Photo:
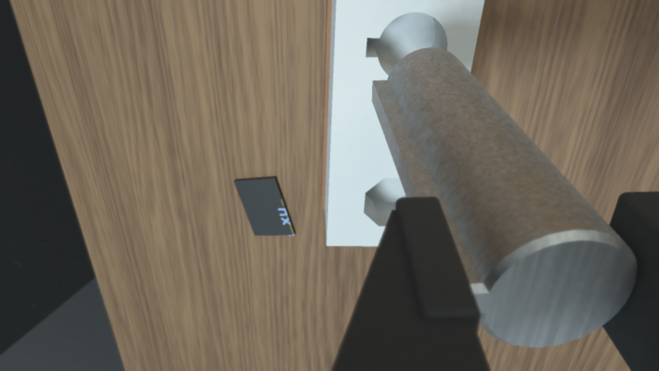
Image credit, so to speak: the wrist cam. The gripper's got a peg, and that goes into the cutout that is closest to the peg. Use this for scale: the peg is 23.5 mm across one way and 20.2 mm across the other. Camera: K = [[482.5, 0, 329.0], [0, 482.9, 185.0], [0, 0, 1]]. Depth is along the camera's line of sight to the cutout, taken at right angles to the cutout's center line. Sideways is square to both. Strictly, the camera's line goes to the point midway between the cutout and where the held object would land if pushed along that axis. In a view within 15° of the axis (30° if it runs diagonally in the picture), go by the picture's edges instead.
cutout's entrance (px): (412, 48)
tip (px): (425, 87)
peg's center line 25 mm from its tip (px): (453, 132)
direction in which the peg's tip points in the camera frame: [-0.07, -0.54, 0.84]
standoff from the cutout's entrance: 26.4 mm
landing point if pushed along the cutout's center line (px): (406, 55)

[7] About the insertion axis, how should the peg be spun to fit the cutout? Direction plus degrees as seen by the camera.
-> CW 3°

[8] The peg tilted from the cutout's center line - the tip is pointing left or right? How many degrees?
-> 1° left

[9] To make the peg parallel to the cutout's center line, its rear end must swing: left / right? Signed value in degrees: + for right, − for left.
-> -1

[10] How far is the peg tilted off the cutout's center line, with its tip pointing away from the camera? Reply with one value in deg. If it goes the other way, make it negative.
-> -2

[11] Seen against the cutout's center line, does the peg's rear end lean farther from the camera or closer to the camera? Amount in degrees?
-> 2° farther

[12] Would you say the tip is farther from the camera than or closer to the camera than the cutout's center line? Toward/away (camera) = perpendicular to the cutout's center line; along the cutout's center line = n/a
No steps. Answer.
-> farther

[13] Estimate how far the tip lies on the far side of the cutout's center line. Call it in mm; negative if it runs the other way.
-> +0.7
